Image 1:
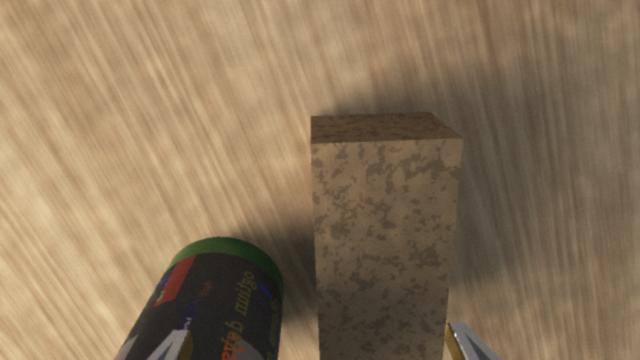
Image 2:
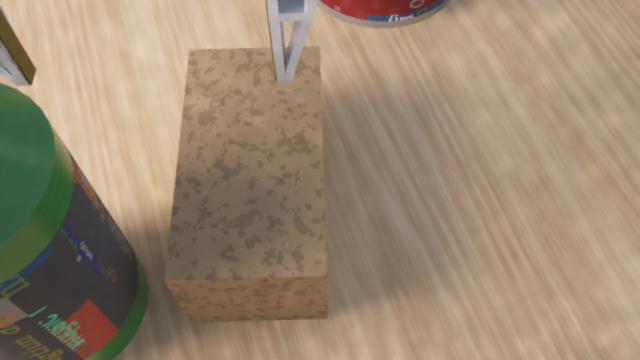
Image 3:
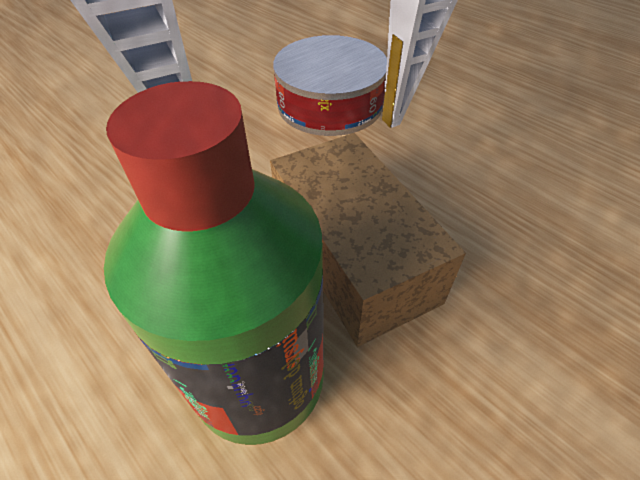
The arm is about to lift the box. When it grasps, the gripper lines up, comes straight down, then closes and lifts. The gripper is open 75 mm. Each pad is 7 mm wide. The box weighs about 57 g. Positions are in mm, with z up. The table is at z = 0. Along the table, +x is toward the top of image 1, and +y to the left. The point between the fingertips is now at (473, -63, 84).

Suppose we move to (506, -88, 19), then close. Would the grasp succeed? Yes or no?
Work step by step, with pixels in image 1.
Open fingertips: (286, 162) and (467, 157)
Their height above the table: 19 mm
Way in: clear.
The fingers overlap it by 25 mm from their tips.
Width at the pads: 52 mm
Once gripped, the pads press on it head-on.
Weight: about 57 g
Center of mass: (375, 236), 34 mm horizontally from the middle of where it's gripped
The pads can hold that.
Answer: Yes

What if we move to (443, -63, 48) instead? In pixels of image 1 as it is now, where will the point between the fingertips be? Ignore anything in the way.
(317, 331)

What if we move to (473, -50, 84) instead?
(278, 335)
